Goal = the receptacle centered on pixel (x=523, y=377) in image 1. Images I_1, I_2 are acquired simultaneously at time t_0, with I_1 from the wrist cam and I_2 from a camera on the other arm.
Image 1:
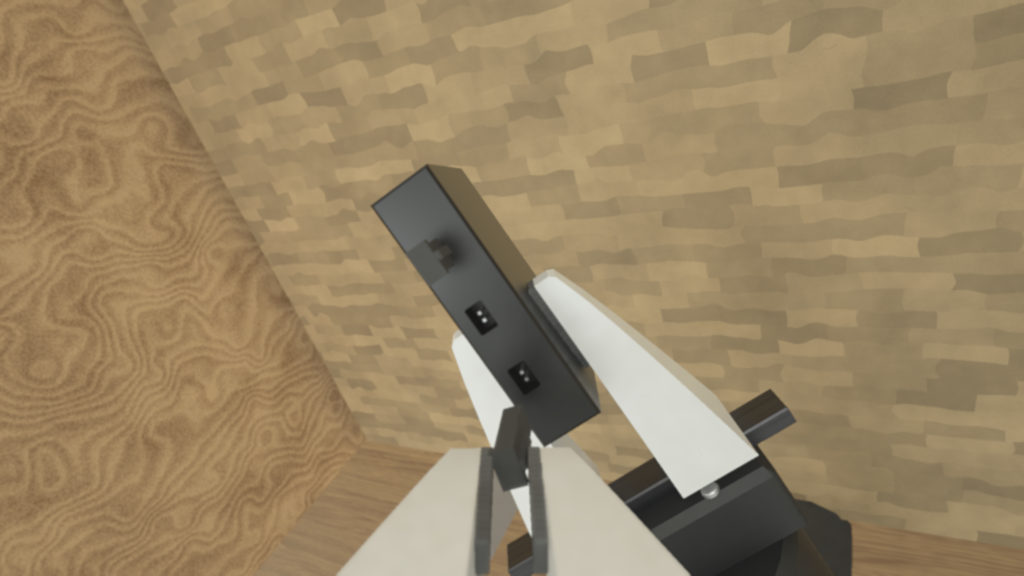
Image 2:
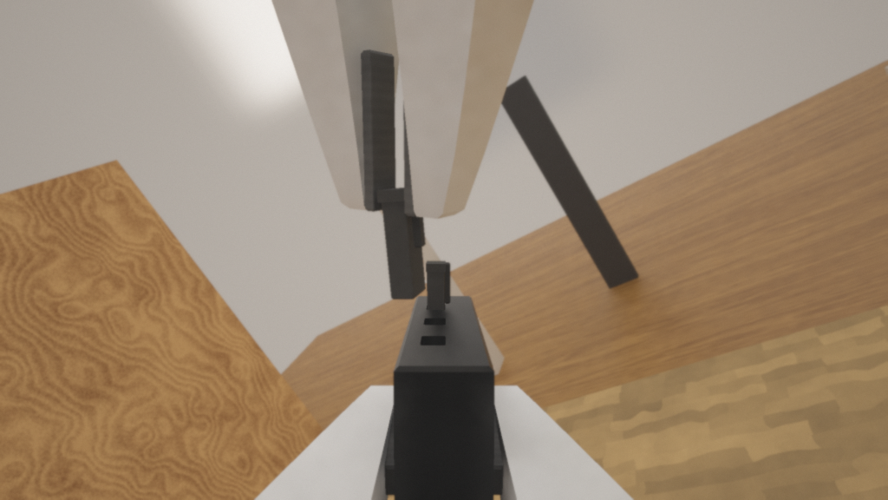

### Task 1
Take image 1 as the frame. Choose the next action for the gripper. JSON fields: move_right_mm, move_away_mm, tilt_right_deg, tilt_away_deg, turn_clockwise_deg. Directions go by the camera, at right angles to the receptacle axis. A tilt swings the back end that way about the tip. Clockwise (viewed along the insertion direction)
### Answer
{"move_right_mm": -0.3, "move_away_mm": -6.4, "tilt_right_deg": 0, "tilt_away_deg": -6, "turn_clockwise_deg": -16}
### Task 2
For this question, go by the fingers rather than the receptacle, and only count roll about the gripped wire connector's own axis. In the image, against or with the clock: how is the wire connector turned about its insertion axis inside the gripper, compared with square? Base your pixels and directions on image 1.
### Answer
against the clock
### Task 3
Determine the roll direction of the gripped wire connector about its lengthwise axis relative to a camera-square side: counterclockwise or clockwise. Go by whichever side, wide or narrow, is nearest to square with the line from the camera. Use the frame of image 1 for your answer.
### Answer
Counterclockwise
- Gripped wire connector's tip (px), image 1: x=517, y=419
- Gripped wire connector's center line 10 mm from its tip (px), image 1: x=512, y=443
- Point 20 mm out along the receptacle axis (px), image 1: x=517, y=409
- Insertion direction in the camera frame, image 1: [0.08, -0.17, 0.98]
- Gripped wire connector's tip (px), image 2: x=408, y=294
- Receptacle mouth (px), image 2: x=433, y=340
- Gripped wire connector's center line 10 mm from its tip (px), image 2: x=403, y=240
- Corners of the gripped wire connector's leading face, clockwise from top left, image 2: x=390, y=299, x=404, y=290, x=426, y=289, x=414, y=299
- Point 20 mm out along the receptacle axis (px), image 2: x=433, y=236
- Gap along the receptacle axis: 10 mm
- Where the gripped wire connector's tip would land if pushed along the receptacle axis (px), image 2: x=409, y=346
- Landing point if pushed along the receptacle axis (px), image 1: x=520, y=403
